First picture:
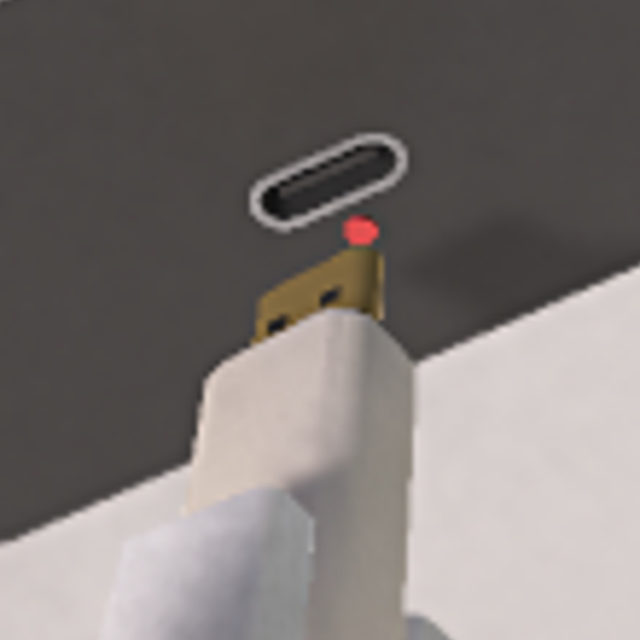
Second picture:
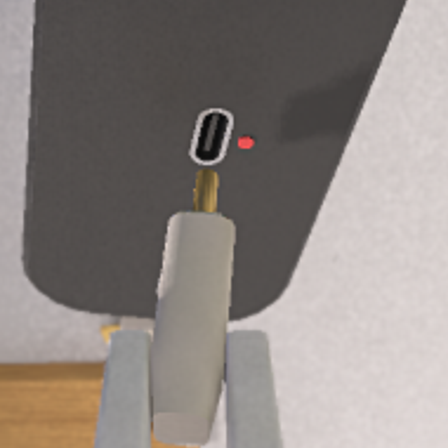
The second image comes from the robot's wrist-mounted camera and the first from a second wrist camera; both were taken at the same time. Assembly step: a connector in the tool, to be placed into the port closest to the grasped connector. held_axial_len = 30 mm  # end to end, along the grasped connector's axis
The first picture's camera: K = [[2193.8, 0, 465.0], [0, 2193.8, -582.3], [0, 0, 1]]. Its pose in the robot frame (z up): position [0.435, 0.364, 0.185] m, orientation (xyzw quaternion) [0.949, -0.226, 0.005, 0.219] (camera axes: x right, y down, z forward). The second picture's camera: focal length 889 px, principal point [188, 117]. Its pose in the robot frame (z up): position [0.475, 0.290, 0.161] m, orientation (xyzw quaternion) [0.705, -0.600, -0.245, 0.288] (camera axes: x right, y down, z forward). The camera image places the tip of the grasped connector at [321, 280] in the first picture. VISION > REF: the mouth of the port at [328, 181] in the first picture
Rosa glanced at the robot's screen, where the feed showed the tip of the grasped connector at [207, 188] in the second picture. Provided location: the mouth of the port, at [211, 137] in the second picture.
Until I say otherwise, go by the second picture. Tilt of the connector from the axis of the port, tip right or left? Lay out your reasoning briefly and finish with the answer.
Tip at [207, 188]
20 mm back along its center line: [190, 340]
If it were straight, that would be at [210, 332]
The difference has a component of 19.7 px left
At about 9.48 px/mm, that's 19.7 / 9.48 = 2.1 mm
Its rear end leans asin(2.1 / 20) = 6° that way, so its tip points right
Final answer: right
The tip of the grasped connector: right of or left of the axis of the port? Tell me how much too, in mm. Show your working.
Tip at [207, 188], port at [211, 137]
Gap along the axis ≈ 8.1 mm
Pushed straight in, it lands at [206, 140]
Its miss has a component of 5.2 px left
Scale that way ≈ 7.88 px/mm
Offset = 5.2 / 7.88 = 0.7 mm
Final answer: left, 0.7 mm
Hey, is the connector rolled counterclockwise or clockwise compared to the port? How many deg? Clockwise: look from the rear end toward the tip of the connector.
counterclockwise, 9°
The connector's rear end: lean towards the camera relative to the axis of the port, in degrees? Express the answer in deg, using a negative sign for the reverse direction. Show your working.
If it were straight, the connector would be seen about 49° from end-on
It's seen about 54° from end-on
Its rear end leans 54 - 49 = 5° away from the camera, so its tip points towards the camera
Final answer: -5
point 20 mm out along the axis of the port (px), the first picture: [348, 455]
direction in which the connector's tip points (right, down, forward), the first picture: [0.02, -0.39, 0.92]
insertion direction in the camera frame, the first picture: [-0.11, -0.41, 0.90]
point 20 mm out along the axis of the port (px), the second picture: [214, 266]
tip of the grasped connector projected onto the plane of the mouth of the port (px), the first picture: [315, 179]
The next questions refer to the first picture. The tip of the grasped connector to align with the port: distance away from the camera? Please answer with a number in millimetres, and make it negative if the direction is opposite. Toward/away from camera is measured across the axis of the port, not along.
+0.2
